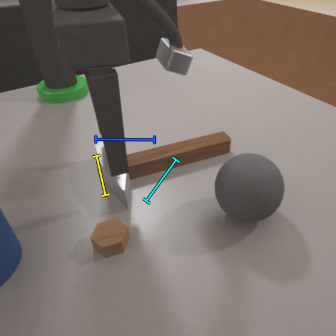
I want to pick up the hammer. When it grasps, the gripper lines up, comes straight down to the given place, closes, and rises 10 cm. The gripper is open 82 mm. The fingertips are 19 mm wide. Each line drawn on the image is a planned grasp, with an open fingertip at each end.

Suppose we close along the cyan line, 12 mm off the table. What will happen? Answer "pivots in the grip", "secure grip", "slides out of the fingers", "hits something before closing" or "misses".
hits something before closing
